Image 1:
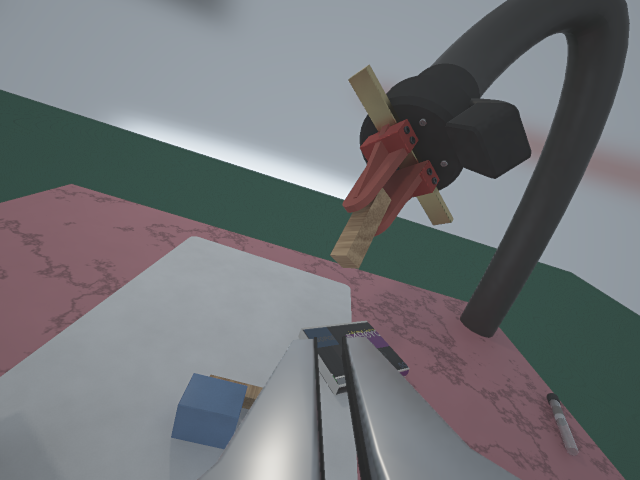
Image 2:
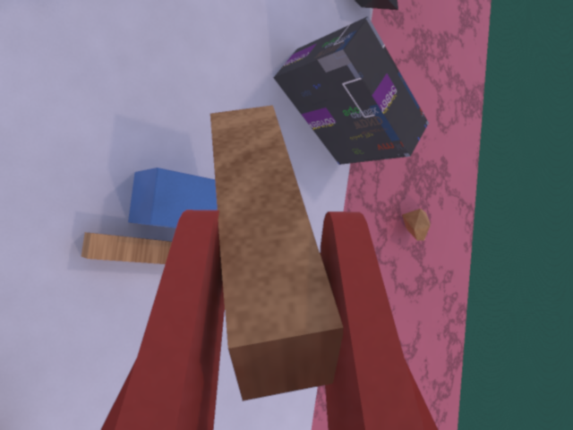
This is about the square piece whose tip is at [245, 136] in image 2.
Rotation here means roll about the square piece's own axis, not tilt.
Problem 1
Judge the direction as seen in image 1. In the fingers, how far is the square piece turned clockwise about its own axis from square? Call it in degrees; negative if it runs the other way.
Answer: +4.7
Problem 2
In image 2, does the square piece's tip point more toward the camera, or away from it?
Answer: away
